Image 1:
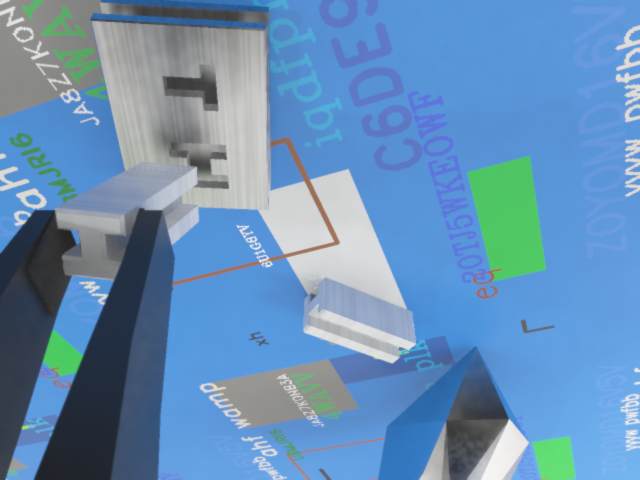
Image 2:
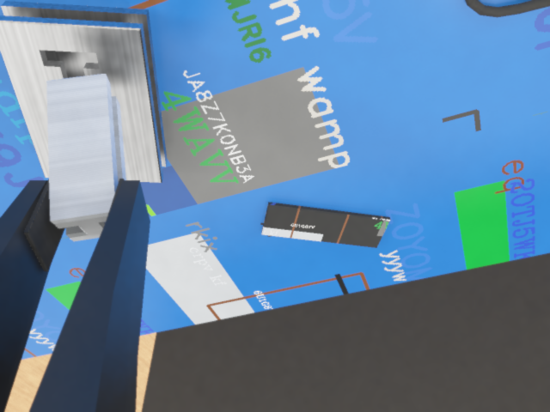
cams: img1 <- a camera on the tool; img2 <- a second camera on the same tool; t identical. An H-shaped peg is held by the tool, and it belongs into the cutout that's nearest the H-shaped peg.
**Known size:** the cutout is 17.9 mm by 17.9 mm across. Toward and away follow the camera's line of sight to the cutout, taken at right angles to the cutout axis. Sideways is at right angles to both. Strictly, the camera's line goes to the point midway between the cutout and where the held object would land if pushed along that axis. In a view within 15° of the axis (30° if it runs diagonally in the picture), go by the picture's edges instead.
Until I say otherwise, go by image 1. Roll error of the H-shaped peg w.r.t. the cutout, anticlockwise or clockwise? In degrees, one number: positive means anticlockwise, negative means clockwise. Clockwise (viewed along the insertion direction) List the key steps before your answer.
Across its leading end, its midline runs from (170, 166) to (173, 215)
Matched to the cutout, that would run from (172, 166) to (172, 215)
So it's rolled about 3° anticlockwise
Answer: +3
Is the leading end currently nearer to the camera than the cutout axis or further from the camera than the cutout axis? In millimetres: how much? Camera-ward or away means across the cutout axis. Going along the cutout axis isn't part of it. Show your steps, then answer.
Image 1: leading end at (172, 191), cutout at (199, 166)
Image 2: leading end at (85, 91), cutout at (73, 76)
Let g be the gap along the axis, d the offset away from image 1's camera, and s the offset to the right in image 1
s ≈ -6.2 mm
In image 1 it looks 9.5 mm out along the axis: 0.64 g + 0.77 d + 0.02 s = 9.5
In image 2 it looks 2.6 mm out along the axis: 0.6 g - 0.76 d + 0.23 s = 2.6
Solving: g = 11.0 mm, d = 3.4 mm
Answer: Further, 3.4 mm
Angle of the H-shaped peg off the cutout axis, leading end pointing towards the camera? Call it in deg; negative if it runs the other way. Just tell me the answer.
-19
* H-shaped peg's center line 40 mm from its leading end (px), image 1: (105, 237)
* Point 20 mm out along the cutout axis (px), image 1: (189, 208)
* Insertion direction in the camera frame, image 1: [-0.01, -0.71, 0.70]
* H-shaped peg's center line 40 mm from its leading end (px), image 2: (91, 207)
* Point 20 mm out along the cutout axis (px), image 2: (55, 110)
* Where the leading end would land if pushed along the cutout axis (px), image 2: (93, 73)
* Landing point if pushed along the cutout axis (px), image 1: (178, 168)
